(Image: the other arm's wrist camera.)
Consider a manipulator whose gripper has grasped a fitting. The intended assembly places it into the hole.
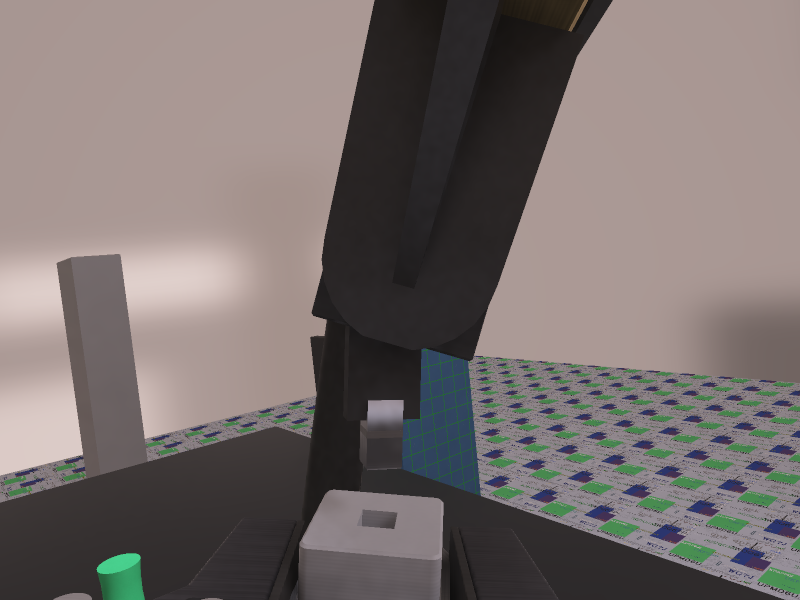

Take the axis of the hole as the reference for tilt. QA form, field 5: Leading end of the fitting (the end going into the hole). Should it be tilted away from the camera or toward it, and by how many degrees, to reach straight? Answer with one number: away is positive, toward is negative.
5°
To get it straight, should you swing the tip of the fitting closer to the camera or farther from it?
farther
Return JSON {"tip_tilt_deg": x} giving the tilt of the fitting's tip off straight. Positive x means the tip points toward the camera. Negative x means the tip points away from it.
{"tip_tilt_deg": 5}
